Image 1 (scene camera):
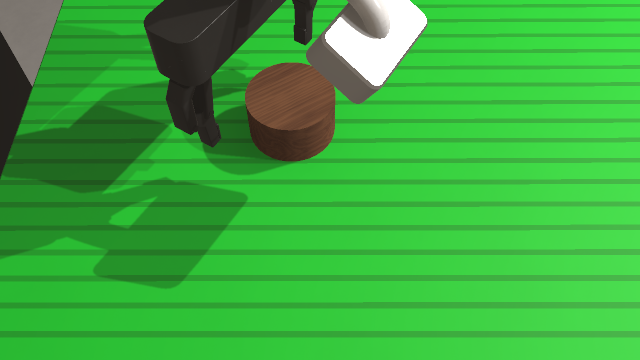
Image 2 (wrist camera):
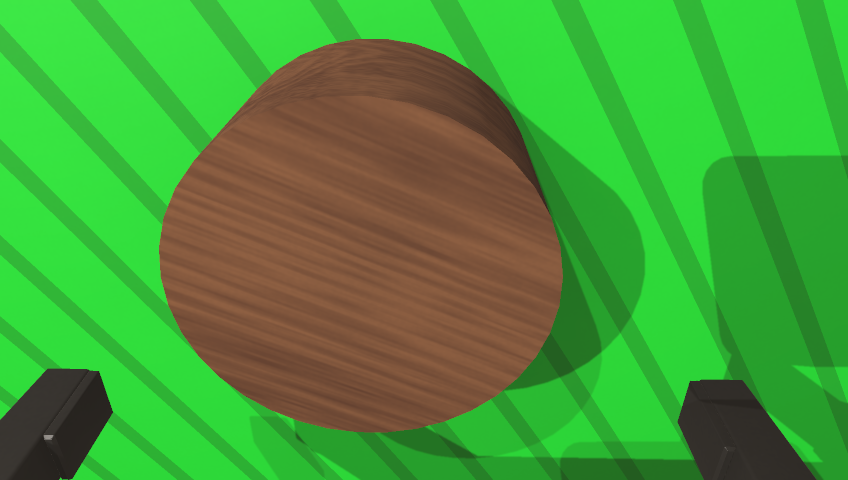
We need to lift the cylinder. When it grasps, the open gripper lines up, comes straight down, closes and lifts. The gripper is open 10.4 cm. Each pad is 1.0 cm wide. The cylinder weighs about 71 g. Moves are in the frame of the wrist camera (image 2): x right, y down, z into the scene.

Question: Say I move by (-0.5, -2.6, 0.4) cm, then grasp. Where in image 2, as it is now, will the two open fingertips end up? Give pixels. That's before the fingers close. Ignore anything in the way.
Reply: (89, 248) and (644, 256)

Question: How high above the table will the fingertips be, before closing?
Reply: 2.0 cm

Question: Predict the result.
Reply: It's held firmly, and lifts cleanly.

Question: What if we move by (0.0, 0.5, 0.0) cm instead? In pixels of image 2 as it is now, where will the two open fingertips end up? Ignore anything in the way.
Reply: (107, 417) and (682, 427)

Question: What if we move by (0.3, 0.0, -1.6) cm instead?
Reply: (77, 415) and (747, 427)
